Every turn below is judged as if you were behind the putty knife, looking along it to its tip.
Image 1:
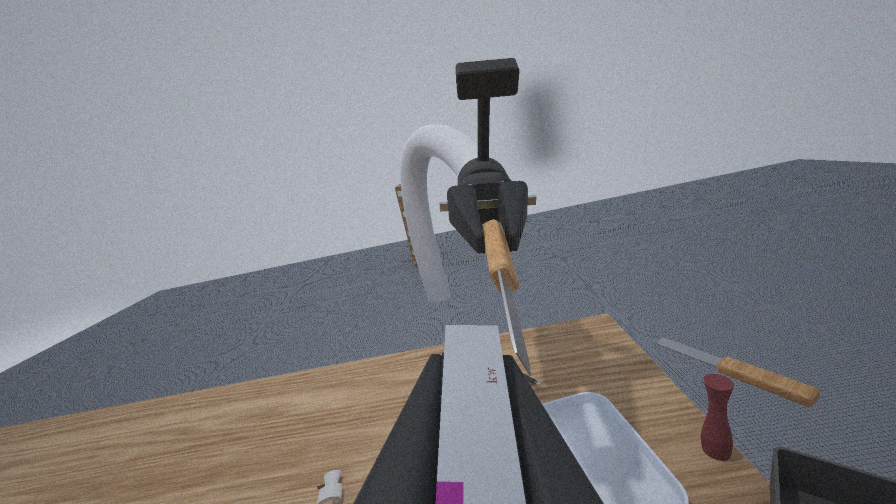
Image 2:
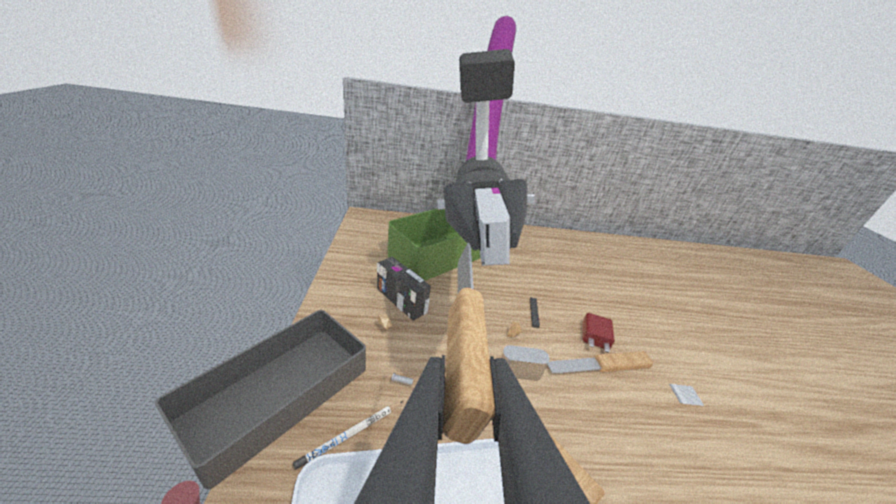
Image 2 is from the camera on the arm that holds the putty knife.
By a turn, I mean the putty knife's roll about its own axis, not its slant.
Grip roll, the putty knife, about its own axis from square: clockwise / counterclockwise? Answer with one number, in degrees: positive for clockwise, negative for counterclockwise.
+24.5
